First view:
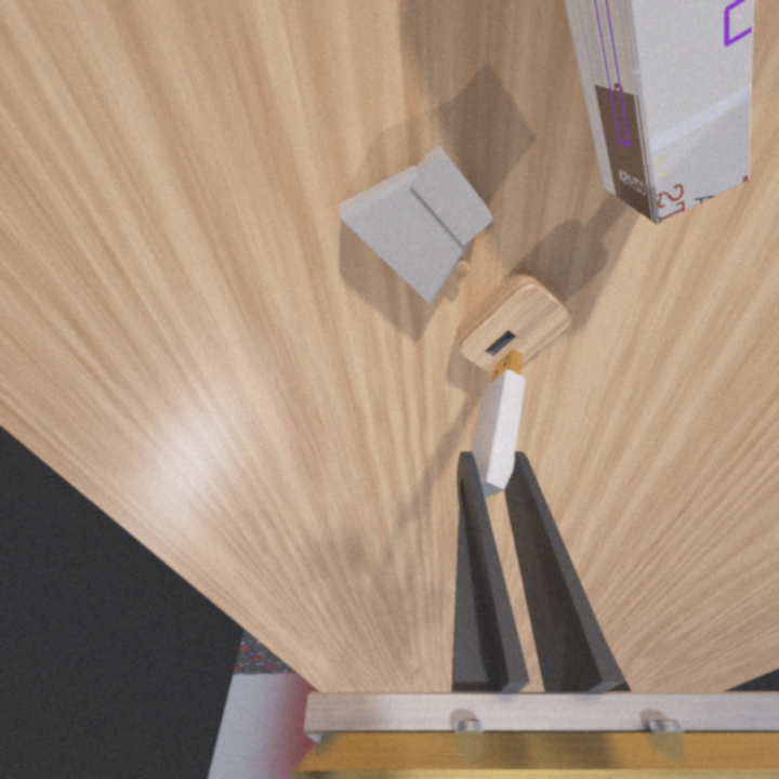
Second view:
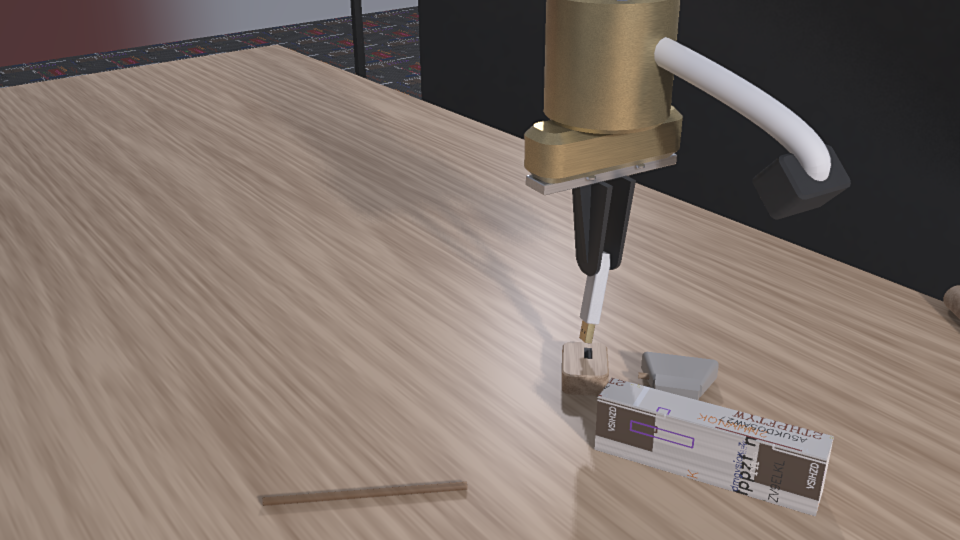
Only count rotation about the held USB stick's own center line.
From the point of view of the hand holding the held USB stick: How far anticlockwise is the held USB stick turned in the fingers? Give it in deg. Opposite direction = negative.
-20
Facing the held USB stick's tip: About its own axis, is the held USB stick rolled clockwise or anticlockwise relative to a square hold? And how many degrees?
Anticlockwise, 20°
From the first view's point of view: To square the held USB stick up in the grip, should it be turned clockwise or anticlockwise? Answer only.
Anticlockwise
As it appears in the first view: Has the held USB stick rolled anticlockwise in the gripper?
No
